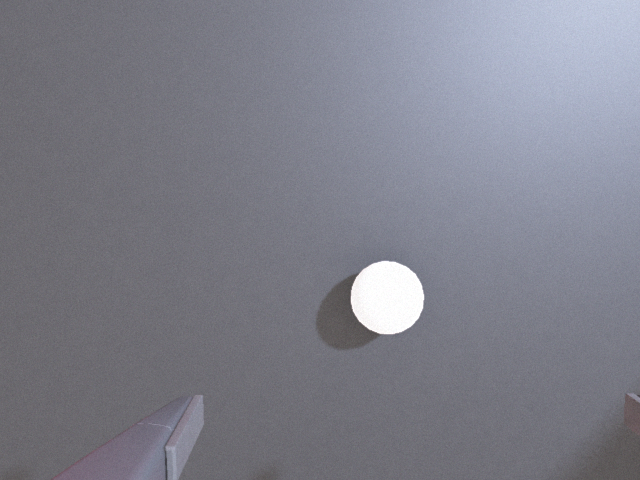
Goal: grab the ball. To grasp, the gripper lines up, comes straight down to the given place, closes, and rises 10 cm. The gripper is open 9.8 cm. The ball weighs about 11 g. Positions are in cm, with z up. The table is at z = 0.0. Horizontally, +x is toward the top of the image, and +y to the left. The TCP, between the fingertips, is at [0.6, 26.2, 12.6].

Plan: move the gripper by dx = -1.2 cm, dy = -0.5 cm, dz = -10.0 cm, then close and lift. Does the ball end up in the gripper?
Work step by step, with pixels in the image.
Open fingertips: [267, 329] and [491, 329]
Their height above the table: 2.6 cm
Way in: clear.
The fingers overlap it by 0.4 cm from their tips.
They meet a corner or a slope.
That's too steep for friction to hold.
Answer: No.
